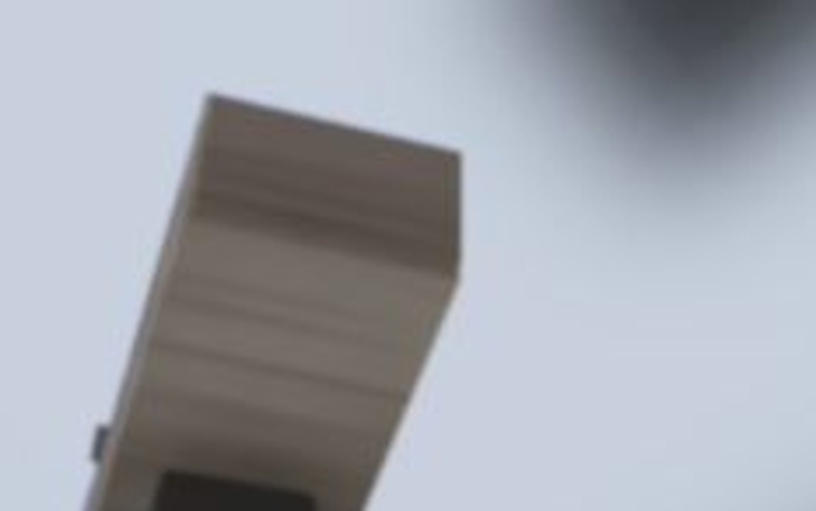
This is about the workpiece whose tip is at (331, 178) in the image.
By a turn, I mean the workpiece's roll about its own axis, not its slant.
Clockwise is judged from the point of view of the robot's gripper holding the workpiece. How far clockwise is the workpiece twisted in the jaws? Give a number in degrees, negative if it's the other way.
-3
